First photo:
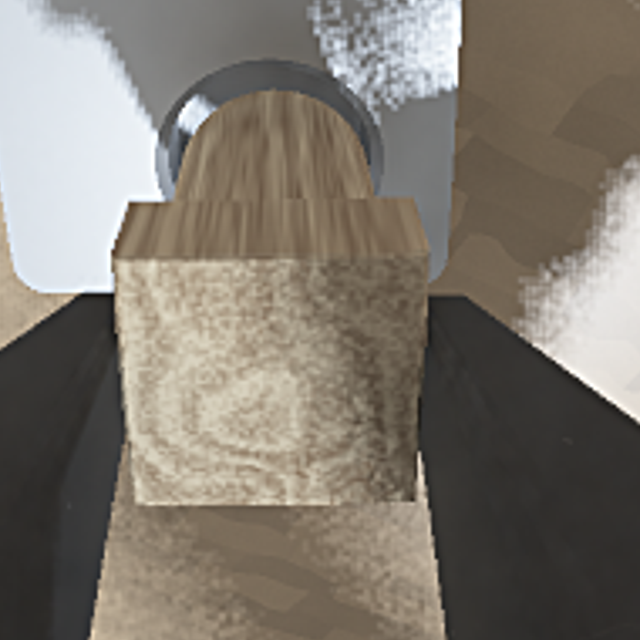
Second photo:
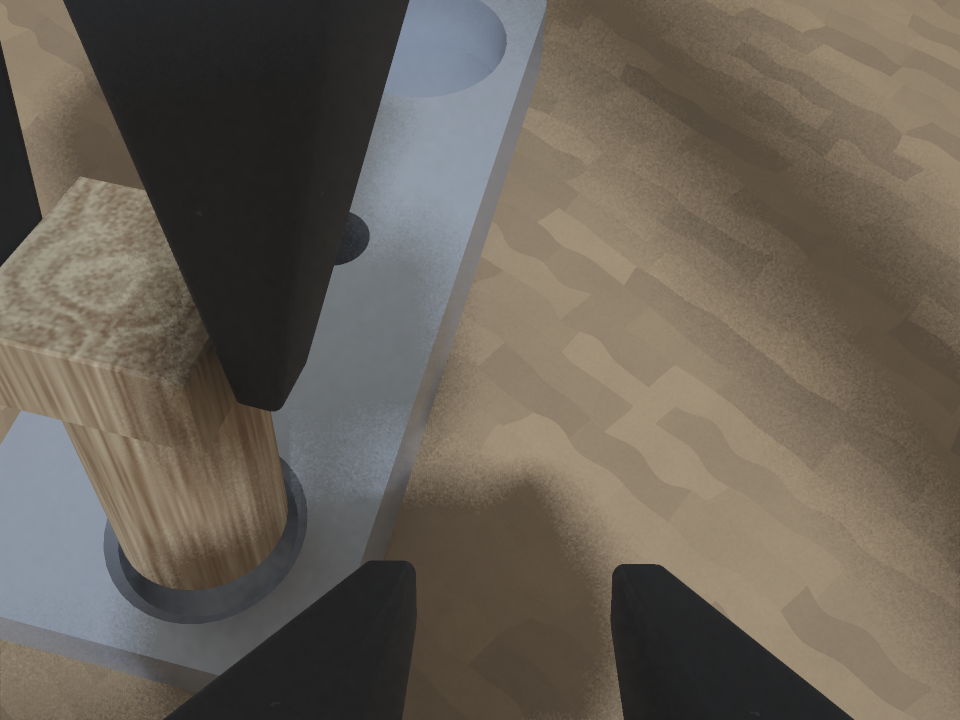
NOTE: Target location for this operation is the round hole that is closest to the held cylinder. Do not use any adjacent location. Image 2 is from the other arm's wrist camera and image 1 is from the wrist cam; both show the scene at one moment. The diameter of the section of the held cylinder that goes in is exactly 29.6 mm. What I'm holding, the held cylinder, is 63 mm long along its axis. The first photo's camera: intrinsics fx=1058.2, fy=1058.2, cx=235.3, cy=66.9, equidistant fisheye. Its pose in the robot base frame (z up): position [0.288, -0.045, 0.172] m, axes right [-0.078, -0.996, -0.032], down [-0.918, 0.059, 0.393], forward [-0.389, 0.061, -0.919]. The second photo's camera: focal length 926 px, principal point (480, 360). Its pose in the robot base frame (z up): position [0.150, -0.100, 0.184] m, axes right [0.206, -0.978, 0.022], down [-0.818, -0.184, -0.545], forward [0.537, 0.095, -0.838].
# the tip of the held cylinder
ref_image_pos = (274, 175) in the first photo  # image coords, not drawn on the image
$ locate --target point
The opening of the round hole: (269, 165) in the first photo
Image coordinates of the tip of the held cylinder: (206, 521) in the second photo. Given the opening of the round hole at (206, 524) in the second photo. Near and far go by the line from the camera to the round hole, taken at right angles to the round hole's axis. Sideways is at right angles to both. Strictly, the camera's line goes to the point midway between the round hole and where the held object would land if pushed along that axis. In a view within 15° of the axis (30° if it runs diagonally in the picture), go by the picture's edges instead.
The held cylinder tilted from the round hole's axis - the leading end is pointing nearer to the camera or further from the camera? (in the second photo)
Nearer
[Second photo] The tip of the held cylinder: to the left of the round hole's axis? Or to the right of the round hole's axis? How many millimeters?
Right, 0.3 mm
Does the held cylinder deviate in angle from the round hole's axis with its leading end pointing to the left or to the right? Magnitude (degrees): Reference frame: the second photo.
Left, 6°
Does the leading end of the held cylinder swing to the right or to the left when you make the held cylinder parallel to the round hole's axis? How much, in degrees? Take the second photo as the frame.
Right, 6°
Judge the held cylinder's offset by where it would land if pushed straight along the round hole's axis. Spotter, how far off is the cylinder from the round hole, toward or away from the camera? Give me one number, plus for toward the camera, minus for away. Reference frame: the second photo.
+0.8 mm
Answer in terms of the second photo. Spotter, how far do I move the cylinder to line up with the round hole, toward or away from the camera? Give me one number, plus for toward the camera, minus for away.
-0.8 mm
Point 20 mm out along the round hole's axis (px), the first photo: (268, 231)
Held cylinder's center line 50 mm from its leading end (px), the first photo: (273, 329)
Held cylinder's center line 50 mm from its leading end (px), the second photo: (147, 337)
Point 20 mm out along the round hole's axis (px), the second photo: (179, 477)
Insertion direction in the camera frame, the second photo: [-0.02, 0.54, 0.84]
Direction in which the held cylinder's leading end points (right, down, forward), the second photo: [-0.06, 0.65, 0.75]
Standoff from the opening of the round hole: 2.9 mm
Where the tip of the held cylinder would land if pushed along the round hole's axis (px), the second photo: (210, 527)
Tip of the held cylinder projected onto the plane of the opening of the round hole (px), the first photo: (274, 167)
